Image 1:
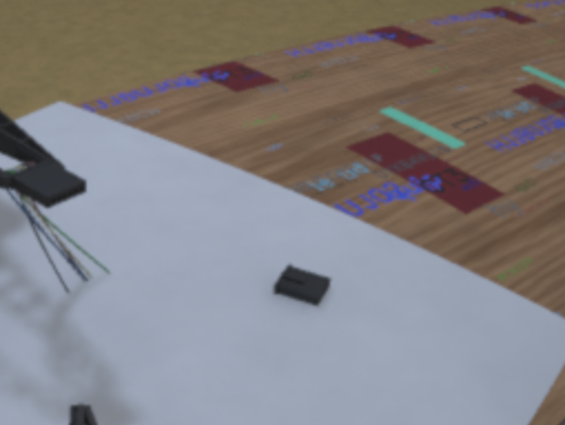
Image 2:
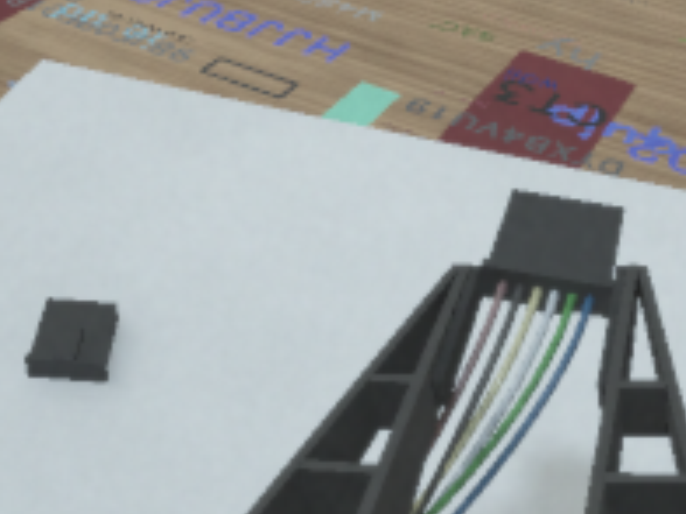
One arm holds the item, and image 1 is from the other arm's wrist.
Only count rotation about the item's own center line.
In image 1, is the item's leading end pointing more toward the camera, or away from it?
toward
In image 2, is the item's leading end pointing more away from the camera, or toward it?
away
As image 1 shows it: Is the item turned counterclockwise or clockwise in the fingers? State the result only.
counterclockwise
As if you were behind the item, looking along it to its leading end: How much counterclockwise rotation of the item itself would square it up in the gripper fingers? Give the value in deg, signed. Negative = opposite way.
+10.8
